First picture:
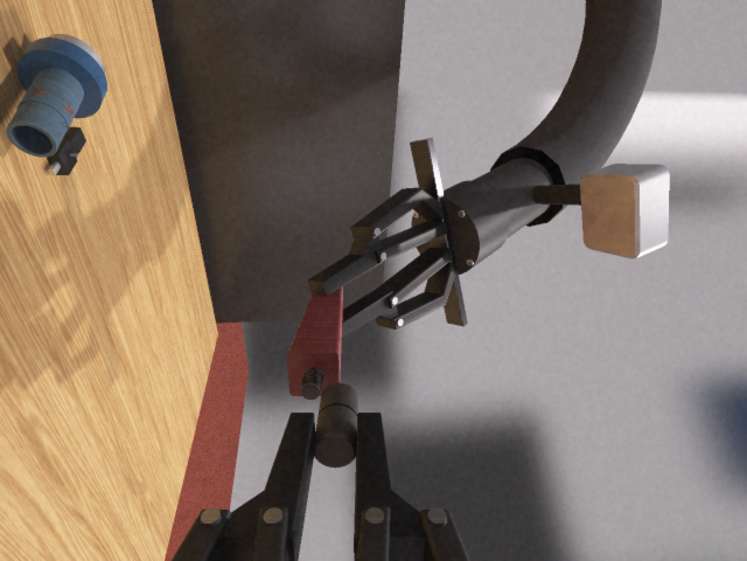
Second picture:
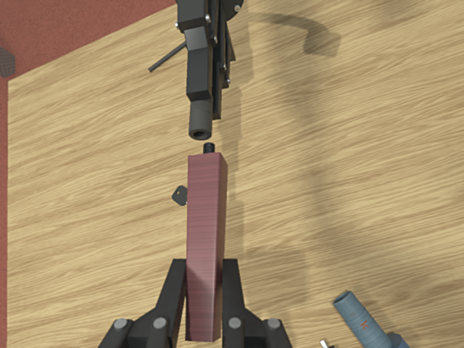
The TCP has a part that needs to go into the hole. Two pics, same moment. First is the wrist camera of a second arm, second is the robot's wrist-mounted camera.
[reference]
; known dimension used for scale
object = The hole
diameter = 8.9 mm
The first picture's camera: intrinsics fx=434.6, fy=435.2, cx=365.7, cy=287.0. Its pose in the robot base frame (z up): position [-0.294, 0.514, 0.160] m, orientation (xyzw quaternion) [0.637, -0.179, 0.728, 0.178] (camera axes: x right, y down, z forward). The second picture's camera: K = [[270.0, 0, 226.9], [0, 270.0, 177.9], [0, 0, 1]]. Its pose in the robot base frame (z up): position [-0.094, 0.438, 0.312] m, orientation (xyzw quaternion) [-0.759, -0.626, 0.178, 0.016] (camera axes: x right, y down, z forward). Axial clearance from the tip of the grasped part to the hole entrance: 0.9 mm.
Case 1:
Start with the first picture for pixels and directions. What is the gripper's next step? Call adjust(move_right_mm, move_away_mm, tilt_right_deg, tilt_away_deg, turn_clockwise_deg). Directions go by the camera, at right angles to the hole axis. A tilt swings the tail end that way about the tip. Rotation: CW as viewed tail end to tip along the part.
adjust(11.6, 0.5, 0, 0, 0)
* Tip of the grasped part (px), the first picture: (310, 392)
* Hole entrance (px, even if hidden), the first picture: (339, 398)
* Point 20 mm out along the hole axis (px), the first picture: (342, 369)
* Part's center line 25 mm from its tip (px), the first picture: (317, 357)
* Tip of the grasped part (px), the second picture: (209, 144)
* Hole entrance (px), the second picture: (200, 135)
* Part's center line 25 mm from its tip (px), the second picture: (208, 180)
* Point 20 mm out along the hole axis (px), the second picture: (198, 164)
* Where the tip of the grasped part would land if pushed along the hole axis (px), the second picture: (209, 143)
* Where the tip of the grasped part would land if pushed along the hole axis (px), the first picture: (310, 393)
